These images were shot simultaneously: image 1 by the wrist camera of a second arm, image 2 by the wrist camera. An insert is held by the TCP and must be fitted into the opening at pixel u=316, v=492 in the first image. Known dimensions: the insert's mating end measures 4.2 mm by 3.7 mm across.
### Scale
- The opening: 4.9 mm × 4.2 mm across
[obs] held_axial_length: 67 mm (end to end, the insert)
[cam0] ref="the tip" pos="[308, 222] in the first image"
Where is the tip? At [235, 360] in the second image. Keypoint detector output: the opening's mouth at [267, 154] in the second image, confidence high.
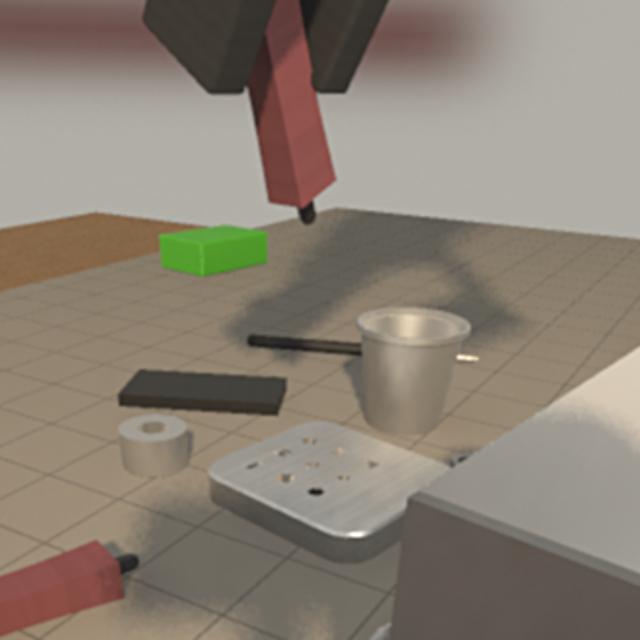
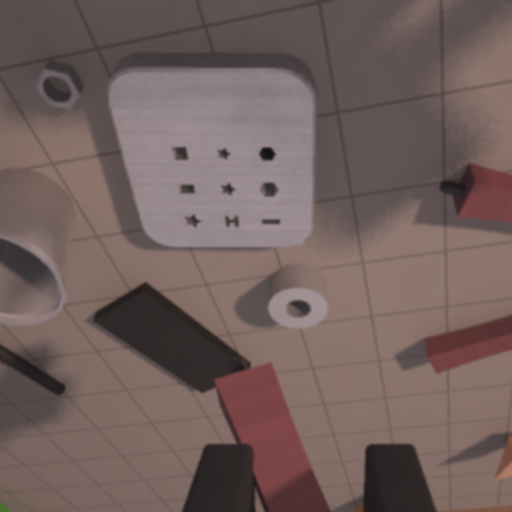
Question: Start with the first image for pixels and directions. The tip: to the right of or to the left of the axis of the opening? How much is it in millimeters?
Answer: 4 mm left

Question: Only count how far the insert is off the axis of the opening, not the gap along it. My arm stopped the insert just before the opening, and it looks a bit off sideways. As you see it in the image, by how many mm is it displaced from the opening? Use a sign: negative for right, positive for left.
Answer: +4 mm

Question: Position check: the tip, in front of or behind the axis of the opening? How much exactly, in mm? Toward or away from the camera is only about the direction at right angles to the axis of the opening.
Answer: 10 mm behind

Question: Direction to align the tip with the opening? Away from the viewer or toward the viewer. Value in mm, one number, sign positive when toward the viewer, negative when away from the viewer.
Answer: 10

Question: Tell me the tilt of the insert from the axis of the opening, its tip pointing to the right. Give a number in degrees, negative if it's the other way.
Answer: 13.4

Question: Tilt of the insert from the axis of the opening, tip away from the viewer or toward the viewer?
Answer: away

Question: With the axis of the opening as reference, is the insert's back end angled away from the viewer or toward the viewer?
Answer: toward
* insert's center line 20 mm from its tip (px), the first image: [289, 127]
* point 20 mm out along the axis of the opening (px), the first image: [319, 421]
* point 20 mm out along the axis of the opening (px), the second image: [263, 199]
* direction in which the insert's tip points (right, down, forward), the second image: [-0.37, -0.72, 0.58]
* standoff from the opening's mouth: 64 mm
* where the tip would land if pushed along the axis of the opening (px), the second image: [252, 184]
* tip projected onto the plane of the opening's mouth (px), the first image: [300, 474]
